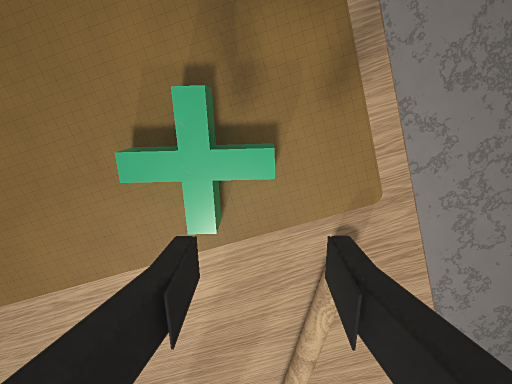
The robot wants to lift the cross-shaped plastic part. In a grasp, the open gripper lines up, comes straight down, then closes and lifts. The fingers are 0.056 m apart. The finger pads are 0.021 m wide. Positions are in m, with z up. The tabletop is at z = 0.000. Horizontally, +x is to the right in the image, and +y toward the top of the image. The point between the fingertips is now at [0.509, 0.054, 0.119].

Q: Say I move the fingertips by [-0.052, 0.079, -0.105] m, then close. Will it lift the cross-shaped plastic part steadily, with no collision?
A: Yes.

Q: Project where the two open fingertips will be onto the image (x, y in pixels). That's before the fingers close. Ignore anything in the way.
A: [152, 86] and [228, 85]

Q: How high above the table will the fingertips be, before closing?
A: 0.015 m

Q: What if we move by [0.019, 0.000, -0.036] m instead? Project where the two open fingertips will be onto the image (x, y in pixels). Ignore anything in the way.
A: [245, 224] and [345, 224]
